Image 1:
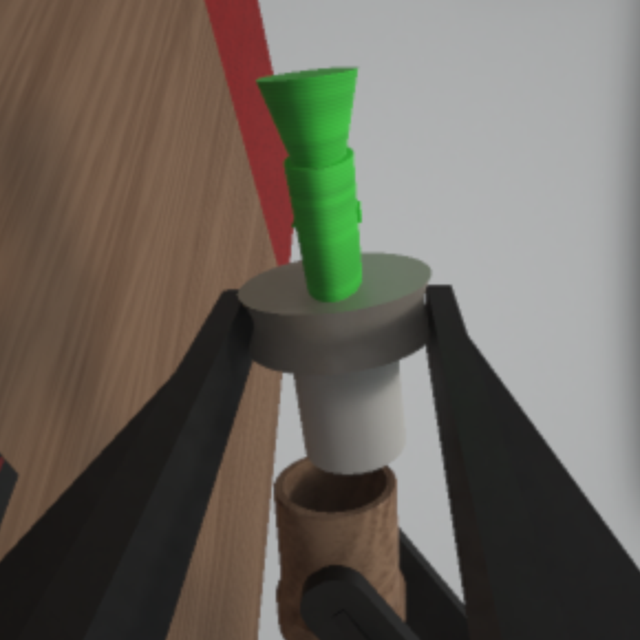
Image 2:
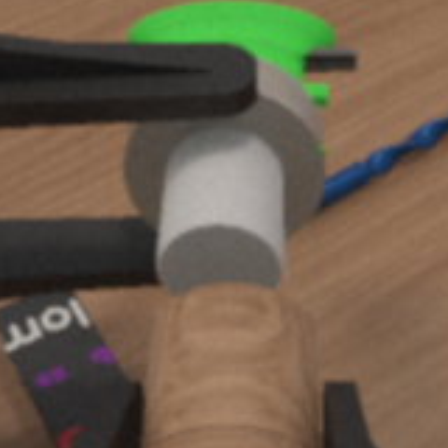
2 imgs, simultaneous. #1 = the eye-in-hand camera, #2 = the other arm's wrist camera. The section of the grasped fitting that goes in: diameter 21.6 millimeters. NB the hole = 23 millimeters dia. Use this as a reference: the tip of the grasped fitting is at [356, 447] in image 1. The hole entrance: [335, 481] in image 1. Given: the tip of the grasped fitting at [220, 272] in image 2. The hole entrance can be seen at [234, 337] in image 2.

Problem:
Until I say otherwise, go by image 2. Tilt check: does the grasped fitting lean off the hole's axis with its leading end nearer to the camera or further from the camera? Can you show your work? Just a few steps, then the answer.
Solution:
Leading end at [220, 272]
50 mm back along its center line: [228, 105]
If it were straight, that would be at [228, 88]
The difference has a component of 16.7 px further from the camera
At about 4.24 px/mm, that's 16.7 / 4.24 = 3.9 mm
Its rear end leans asin(3.9 / 50) = 4° that way, so its leading end points nearer to the camera
Answer: nearer
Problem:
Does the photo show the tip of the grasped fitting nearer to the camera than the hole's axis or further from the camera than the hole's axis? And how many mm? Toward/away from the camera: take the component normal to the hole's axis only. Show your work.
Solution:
Image 2: leading end at [220, 272], hole at [234, 337]
Image 1: leading end at [356, 447], hole at [335, 481]
Let g be the gap along the axis, d the offset away from image 2's camera, and s the offset to the right in image 2
s ≈ -2.9 mm
In image 2 it looks 10.8 mm out along the axis: 0.77 g - 0.64 d - 0.01 s = 10.8
In image 1 it looks 4.8 mm across the axis (right is positive): -1.0 d = 4.8
Solving: g = 10.0 mm, d = -4.8 mm
Answer: nearer, 4.8 mm
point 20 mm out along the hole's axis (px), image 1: [331, 400]
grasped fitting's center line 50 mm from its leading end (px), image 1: [326, 216]
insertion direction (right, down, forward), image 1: [0.02, 0.93, 0.36]
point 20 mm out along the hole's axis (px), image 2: [237, 251]
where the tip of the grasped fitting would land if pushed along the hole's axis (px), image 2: [218, 317]
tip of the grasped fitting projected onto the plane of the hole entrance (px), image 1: [358, 487]
